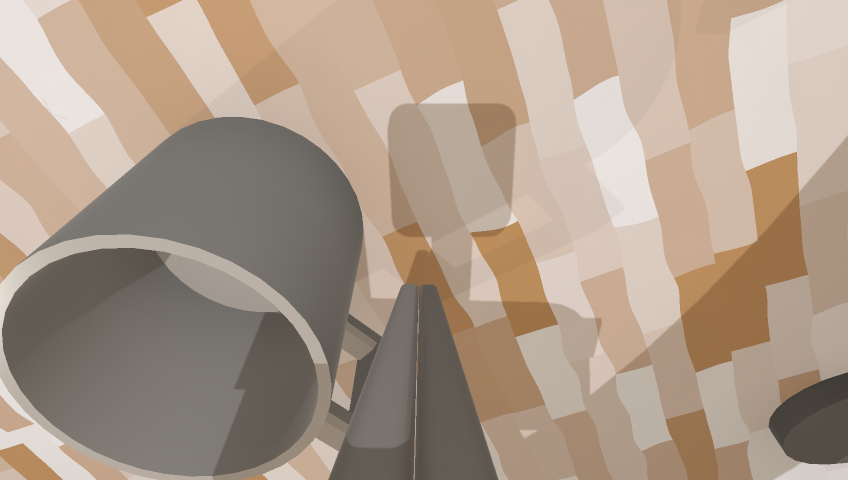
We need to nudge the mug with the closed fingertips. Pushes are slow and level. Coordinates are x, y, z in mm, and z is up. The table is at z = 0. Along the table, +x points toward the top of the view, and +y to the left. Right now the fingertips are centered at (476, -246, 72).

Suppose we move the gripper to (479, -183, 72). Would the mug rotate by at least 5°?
Yes

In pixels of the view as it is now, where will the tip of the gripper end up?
(179, 289)

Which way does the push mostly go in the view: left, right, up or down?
left

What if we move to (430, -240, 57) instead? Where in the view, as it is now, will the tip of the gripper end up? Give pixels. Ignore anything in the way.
(401, 386)

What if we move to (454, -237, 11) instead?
(397, 251)
